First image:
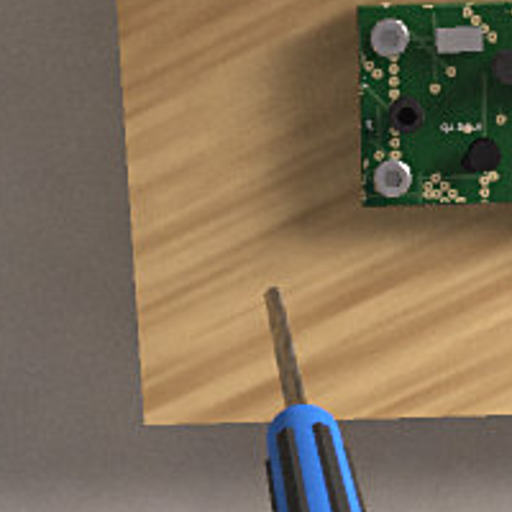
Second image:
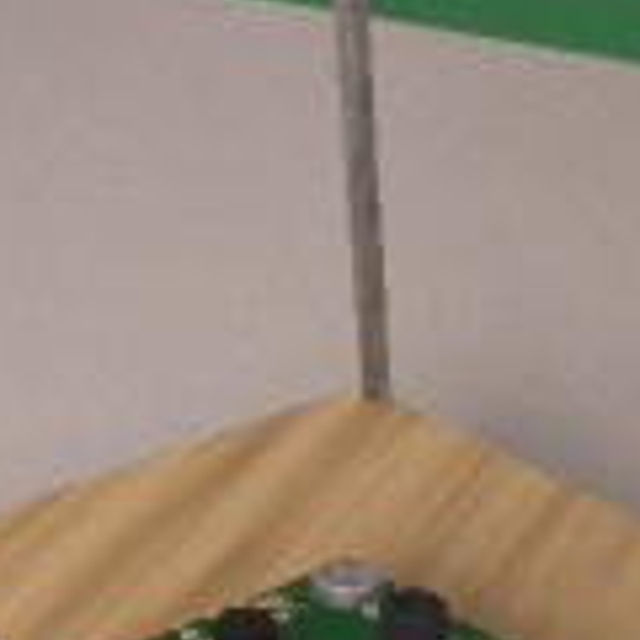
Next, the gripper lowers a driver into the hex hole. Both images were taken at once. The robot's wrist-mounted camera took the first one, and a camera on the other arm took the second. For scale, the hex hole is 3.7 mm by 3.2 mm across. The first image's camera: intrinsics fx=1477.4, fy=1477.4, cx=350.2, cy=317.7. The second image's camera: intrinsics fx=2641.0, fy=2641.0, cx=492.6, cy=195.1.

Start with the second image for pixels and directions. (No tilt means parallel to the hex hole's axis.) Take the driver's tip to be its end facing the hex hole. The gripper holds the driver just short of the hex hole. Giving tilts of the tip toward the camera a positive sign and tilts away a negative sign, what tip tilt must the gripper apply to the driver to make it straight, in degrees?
+2°
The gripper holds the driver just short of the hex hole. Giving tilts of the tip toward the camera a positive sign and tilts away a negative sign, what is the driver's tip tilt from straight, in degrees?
-2°
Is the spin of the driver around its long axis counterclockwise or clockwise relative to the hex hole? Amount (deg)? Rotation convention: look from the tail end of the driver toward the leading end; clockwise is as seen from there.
Can't tell exactly from this view: somewhere between 29 deg clockwise and 4 deg counterclockwise. A closer look or another angle would help.
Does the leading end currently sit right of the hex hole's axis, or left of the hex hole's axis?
left
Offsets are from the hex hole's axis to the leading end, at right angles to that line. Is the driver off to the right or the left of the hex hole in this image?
The left
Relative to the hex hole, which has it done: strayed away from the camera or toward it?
away
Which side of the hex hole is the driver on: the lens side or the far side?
the far side
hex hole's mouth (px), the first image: (406, 116)
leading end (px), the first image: (272, 294)
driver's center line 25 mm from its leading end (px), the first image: (282, 339)
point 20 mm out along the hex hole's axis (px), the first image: (412, 131)
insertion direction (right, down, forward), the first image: [-0.01, -0.25, 0.97]
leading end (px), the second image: (376, 398)
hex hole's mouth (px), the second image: (414, 602)
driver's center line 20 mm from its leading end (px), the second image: (365, 223)
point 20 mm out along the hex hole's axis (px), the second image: (429, 405)
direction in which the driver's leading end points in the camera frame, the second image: [0.04, 0.93, 0.37]
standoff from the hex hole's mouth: 2 mm
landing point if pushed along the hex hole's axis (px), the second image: (375, 415)
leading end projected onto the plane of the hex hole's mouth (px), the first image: (273, 291)
